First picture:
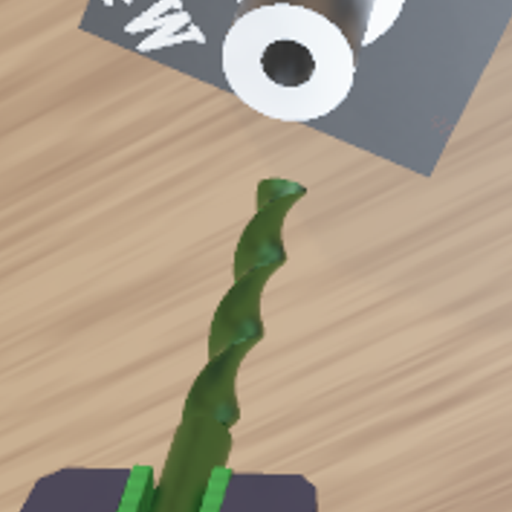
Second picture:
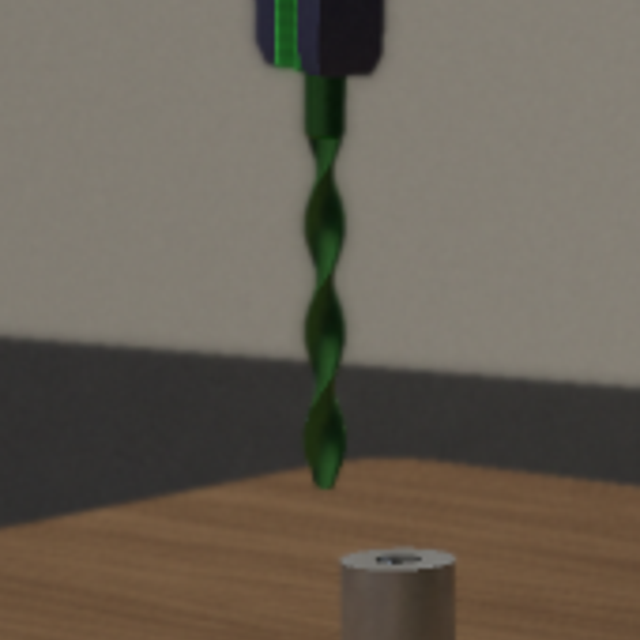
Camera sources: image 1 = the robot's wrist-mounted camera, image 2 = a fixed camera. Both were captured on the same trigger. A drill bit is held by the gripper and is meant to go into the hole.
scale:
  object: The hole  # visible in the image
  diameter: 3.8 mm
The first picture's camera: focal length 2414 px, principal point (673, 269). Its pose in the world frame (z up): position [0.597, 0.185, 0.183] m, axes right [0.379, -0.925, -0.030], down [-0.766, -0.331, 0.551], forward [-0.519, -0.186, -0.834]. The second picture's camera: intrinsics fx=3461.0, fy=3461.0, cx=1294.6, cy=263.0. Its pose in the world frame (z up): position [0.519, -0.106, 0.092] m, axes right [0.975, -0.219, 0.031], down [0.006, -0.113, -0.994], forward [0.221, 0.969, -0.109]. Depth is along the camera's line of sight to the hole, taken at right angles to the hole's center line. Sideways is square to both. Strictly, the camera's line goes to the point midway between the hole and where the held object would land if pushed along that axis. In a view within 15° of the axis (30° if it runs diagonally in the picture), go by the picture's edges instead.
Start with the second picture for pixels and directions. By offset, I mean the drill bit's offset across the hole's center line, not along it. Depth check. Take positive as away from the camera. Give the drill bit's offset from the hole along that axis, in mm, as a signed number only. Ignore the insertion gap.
-2.3
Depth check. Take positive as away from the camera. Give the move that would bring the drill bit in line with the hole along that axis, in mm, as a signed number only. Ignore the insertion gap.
+2.3
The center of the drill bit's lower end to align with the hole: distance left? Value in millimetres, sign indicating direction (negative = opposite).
-5.8
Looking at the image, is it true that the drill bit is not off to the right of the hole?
Yes
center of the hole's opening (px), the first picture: (288, 63)
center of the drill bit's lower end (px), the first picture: (282, 188)
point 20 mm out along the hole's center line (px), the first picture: (236, 215)
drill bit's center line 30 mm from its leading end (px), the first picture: (198, 454)
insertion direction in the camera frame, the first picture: [0.03, -0.55, 0.83]
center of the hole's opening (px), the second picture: (398, 559)
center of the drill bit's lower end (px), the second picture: (324, 485)
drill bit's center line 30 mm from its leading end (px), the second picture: (324, 115)
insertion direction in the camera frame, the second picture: [-0.03, 0.99, 0.11]
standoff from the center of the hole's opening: 6.6 mm
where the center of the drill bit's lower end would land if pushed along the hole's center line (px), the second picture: (324, 566)
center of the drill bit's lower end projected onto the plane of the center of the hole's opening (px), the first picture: (297, 140)
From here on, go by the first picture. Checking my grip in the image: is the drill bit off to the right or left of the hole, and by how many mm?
Right, 2.3 mm
